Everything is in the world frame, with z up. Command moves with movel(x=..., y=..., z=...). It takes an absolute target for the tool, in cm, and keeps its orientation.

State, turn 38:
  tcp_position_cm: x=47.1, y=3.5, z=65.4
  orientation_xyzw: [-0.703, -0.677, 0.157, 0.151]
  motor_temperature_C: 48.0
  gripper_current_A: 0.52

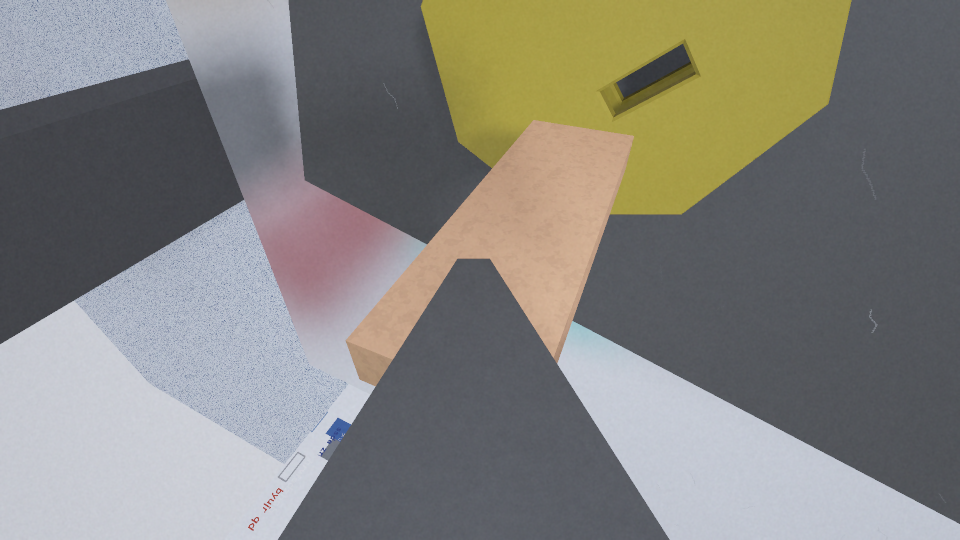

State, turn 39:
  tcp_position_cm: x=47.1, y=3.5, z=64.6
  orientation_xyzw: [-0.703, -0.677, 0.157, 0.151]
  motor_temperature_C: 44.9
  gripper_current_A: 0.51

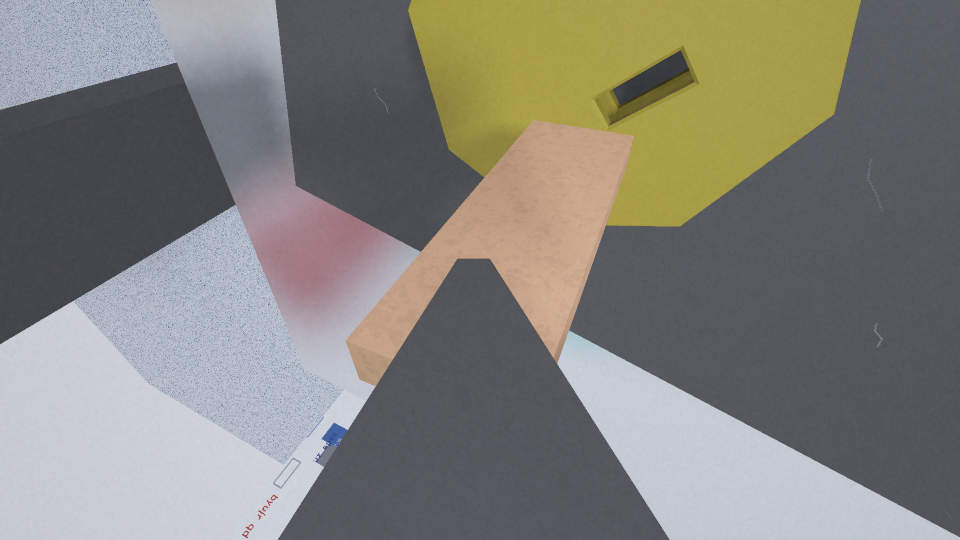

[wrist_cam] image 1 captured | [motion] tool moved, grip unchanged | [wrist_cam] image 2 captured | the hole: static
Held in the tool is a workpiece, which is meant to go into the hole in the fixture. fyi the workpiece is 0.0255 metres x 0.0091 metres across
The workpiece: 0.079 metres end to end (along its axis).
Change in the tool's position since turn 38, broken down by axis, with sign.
x=0.0, y=0.0, z=-0.8
